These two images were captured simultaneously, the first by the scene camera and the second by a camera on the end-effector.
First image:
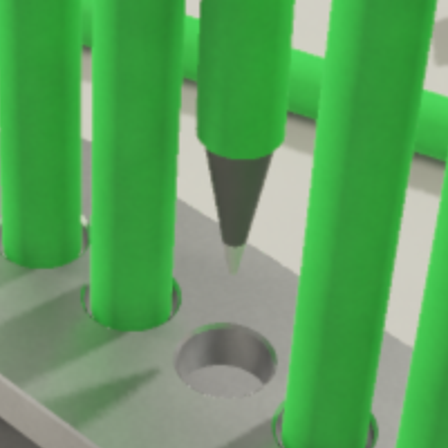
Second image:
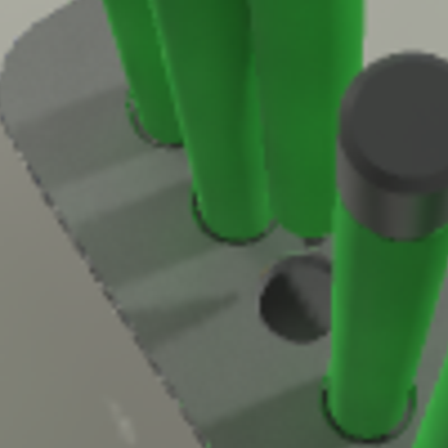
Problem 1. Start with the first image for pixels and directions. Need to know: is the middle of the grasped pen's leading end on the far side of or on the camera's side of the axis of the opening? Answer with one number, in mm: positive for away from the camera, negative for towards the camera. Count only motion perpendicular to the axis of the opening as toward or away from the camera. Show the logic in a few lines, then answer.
Leading end at (232, 272), opening at (225, 359)
Gap along the axis ≈ 10.9 mm
Pushed straight in, it lands at (227, 333)
Its miss has a component of 26.2 px away from the camera
Scale that way ≈ 5.7 px/mm
Offset = 26.2 / 5.7 = 4.6 mm
Final answer: 4.6

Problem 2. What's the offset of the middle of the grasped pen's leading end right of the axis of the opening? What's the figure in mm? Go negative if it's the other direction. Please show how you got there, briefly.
Leading end at (232, 272), opening at (225, 359)
Gap along the axis ≈ 10.9 mm
Pushed straight in, it lands at (227, 333)
Its miss has a component of 0.4 px right
Scale that way ≈ 7.91 px/mm
Offset = 0.4 / 7.91 = 0.1 mm
Final answer: 0.1

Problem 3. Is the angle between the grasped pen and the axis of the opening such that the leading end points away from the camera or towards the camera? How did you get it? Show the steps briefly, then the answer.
Leading end at (232, 272)
30 mm back along its center line: (243, 72)
If it were straight, that would be at (248, 80)
The difference has a component of 7.7 px away from the camera
At about 5.49 px/mm, that's 7.7 / 5.49 = 1.4 mm
Its top leans asin(1.4 / 30) = 3° that way, so its leading end points towards the camera
Final answer: towards

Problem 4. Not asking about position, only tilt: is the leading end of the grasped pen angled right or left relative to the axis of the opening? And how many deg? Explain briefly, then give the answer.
Leading end at (232, 272)
30 mm back along its center line: (243, 72)
If it were straight, that would be at (248, 80)
The difference has a component of 4.9 px left
At about 8.89 px/mm, that's 4.9 / 8.89 = 0.6 mm
Its top leans asin(0.6 / 30) = 1° that way, so its leading end points right
Final answer: right, 1°
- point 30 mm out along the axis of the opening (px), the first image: (239, 180)
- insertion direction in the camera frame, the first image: [-0.08, 0.72, 0.69]
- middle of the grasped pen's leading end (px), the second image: (313, 247)
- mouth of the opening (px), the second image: (302, 297)
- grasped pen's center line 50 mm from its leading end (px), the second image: (310, 112)
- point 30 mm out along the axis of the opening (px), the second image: (299, 245)
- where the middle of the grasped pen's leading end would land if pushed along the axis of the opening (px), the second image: (313, 266)
